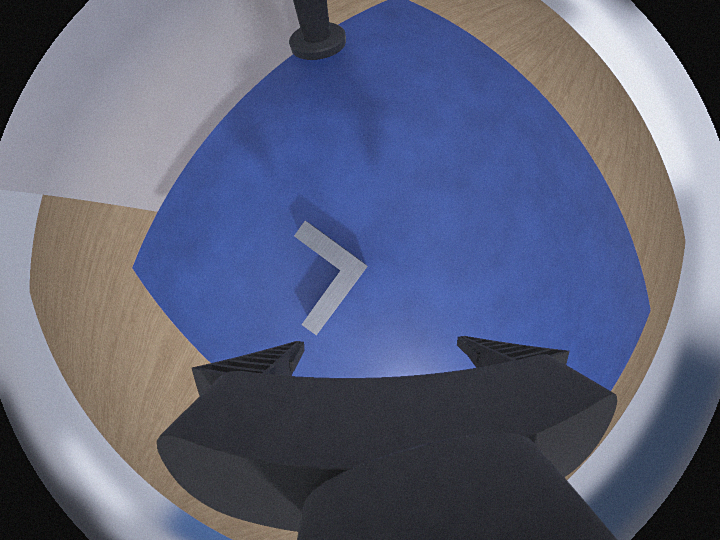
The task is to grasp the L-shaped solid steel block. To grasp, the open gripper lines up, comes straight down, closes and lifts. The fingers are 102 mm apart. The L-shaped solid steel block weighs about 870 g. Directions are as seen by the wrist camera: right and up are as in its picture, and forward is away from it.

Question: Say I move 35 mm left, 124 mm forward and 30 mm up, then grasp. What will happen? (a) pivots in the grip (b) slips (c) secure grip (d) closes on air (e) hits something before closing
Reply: a

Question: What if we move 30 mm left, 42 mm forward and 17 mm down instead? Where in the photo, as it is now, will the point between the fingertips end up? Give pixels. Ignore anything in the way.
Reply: (341, 349)

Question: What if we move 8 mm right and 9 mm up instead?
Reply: (396, 332)
